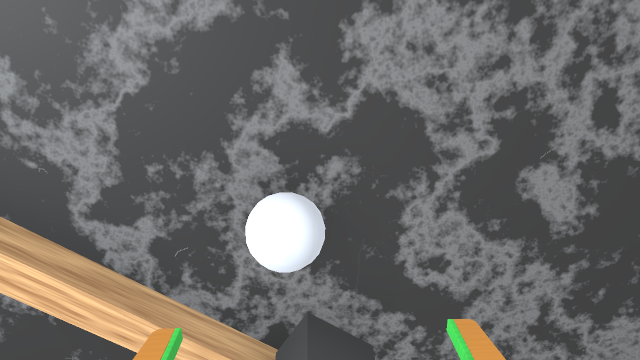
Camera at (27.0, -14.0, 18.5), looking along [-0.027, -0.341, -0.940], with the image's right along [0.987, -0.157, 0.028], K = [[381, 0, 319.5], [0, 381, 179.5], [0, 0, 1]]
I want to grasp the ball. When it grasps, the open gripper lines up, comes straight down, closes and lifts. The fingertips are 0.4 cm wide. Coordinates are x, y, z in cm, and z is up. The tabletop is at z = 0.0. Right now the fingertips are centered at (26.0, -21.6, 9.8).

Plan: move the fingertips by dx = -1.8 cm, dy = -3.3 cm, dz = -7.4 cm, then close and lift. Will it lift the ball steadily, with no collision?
No

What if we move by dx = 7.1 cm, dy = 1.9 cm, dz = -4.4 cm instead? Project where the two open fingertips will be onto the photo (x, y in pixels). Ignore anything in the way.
(391, 176) and (592, 171)

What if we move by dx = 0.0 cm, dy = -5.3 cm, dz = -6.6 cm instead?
(254, 321) and (406, 316)
